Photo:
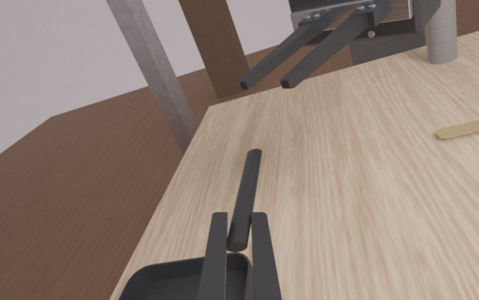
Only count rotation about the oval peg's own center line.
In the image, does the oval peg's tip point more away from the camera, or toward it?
away
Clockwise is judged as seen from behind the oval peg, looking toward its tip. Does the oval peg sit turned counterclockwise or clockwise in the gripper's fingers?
counterclockwise
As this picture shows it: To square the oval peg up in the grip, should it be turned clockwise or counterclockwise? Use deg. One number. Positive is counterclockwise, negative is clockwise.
-20
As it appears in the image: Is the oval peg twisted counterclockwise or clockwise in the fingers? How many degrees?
counterclockwise, 20°
